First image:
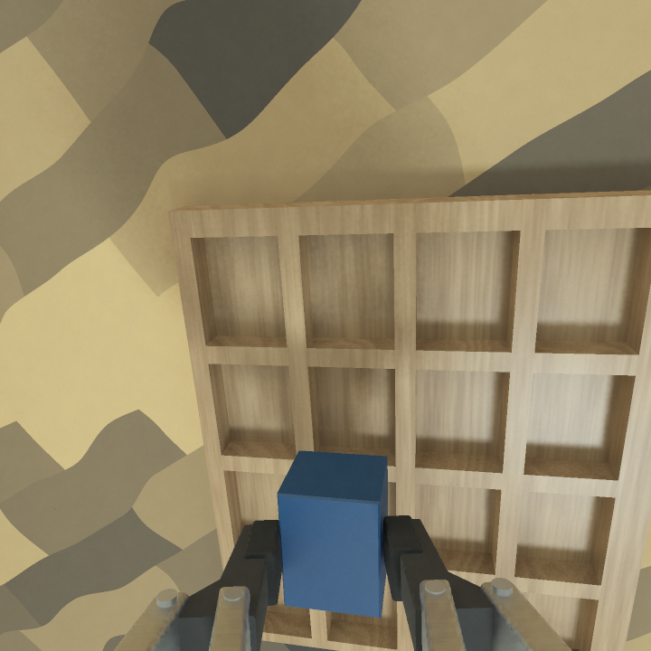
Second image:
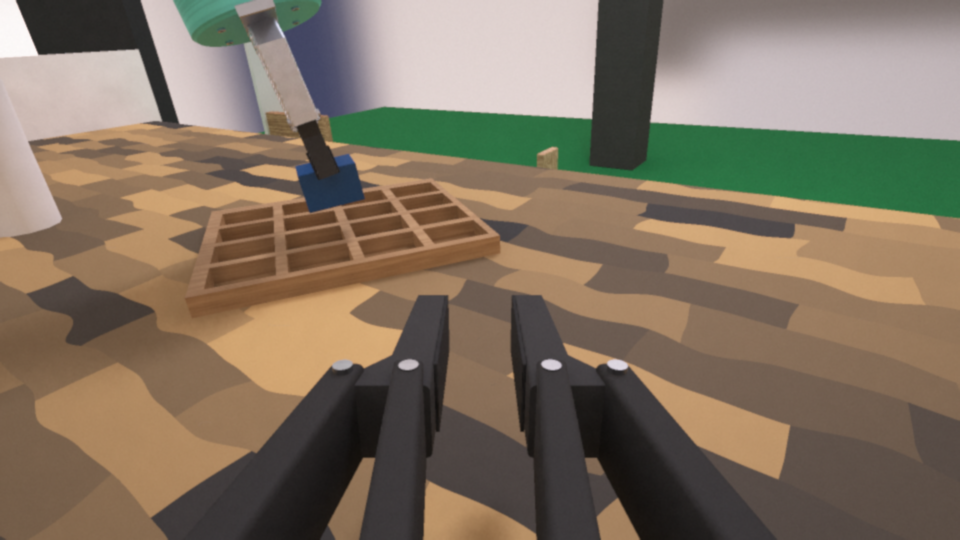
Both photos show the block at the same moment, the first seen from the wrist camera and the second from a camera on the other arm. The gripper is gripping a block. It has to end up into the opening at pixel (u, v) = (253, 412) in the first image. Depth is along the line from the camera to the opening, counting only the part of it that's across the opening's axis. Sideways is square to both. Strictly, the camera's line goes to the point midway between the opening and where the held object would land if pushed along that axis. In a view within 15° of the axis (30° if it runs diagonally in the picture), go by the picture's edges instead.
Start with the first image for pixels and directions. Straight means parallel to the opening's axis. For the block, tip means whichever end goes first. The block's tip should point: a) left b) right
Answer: a

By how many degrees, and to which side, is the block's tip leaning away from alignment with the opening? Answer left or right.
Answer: 2.7 degrees, right

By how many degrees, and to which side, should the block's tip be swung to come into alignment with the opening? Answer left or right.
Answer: 2.7 degrees, left

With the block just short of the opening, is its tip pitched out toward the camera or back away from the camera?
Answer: Back away from the camera

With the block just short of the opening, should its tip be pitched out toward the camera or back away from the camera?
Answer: Out toward the camera

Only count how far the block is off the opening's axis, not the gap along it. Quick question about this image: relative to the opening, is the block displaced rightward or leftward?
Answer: It's displaced rightward.

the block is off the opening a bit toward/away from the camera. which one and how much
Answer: away, 2.5 mm
